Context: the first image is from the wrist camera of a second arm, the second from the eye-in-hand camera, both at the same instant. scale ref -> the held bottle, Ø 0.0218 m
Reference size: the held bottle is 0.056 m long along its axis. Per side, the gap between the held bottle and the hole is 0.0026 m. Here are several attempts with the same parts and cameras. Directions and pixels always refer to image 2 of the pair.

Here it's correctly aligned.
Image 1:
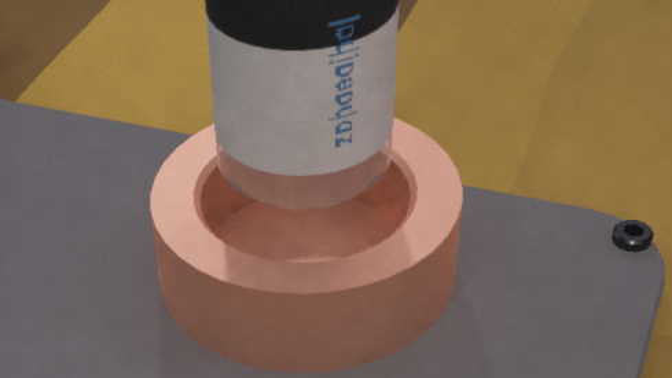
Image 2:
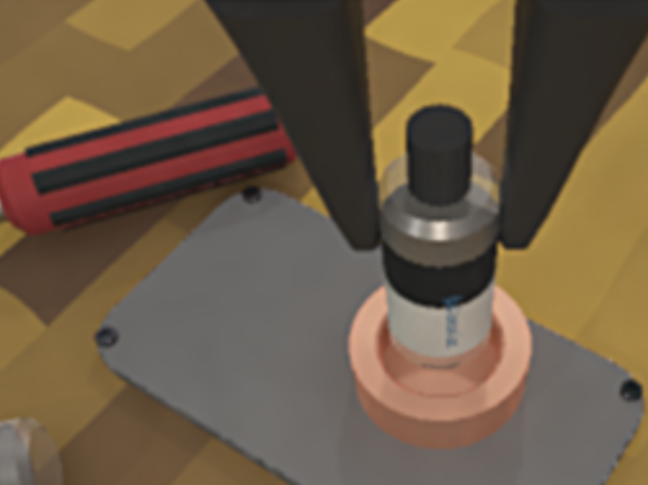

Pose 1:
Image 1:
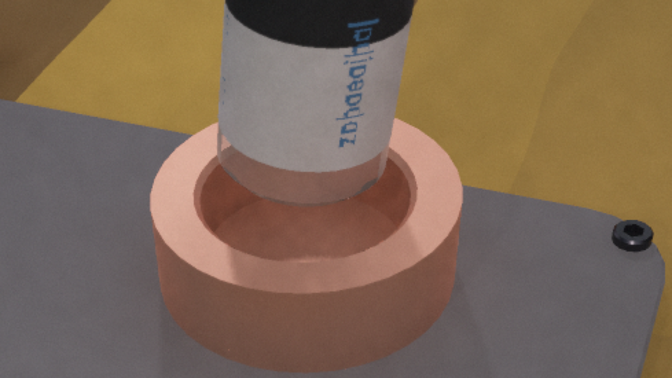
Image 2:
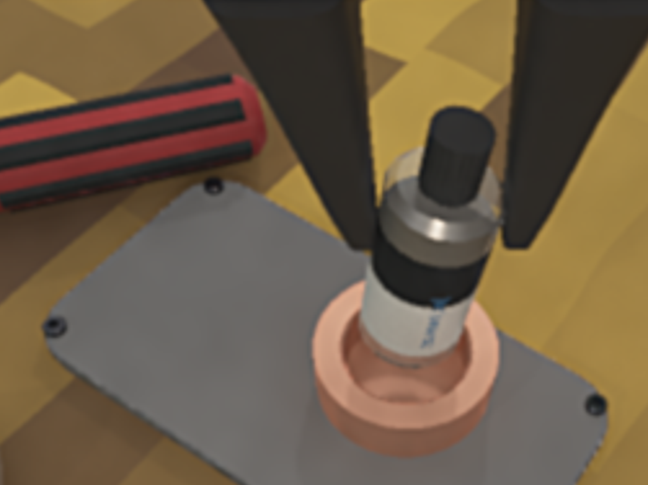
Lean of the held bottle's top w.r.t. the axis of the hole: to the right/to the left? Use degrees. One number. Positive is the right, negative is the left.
6
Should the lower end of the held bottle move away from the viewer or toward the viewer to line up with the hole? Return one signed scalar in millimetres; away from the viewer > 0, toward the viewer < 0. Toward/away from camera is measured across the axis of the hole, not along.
-3.3
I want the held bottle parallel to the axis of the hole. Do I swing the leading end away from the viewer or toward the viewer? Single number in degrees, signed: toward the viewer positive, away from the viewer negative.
0
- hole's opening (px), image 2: (406, 347)
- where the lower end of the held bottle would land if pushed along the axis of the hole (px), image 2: (407, 334)
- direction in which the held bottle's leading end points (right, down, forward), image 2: [-0.18, 0.49, 0.85]
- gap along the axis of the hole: 1.4 mm

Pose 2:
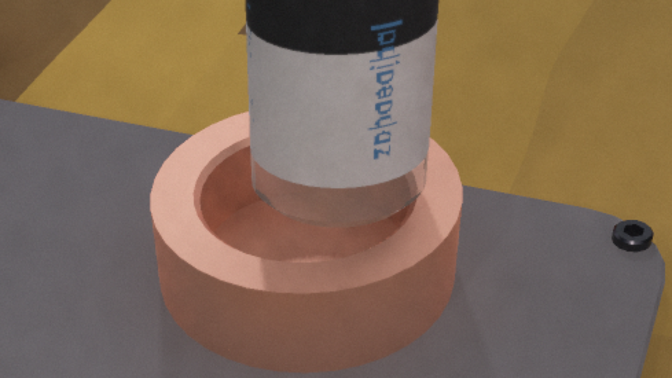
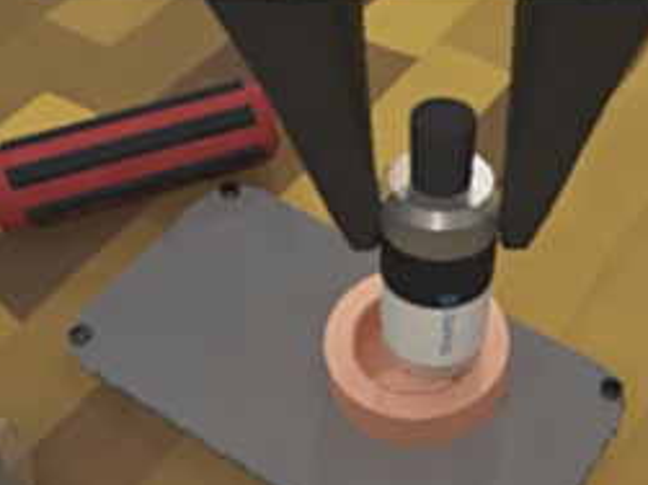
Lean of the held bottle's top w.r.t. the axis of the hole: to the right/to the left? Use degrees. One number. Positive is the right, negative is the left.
2
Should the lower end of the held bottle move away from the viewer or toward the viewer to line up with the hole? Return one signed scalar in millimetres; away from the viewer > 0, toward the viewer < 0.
3.0
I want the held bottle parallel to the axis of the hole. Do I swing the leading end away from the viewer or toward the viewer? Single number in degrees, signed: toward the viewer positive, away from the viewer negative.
-7
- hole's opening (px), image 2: (416, 338)
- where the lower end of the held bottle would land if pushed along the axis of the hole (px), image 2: (433, 349)
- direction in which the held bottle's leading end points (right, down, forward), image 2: [-0.03, 0.59, 0.80]
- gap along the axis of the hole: 1.3 mm

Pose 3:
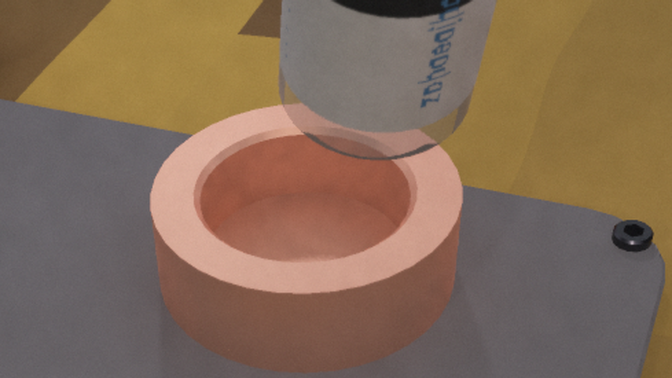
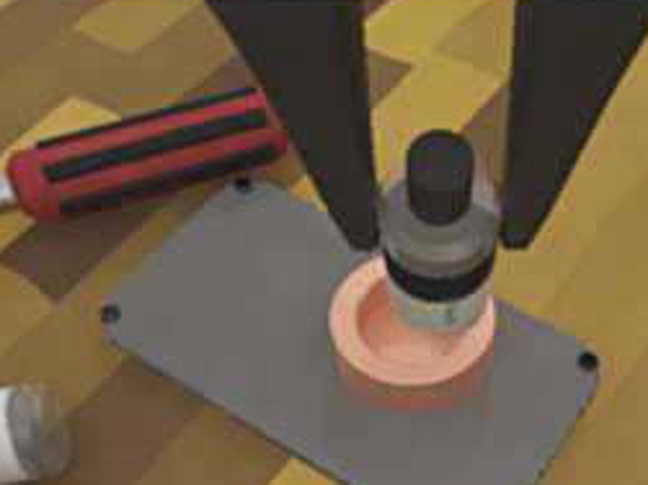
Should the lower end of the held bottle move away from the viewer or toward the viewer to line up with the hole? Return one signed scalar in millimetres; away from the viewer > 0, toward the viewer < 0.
7.6
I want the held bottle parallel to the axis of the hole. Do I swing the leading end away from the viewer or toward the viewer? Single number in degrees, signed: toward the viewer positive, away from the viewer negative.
16
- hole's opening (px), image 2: (412, 315)
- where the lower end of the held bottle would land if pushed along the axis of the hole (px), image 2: (439, 340)
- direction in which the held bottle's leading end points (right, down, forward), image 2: [0.00, 0.24, 0.97]
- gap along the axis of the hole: 17.4 mm
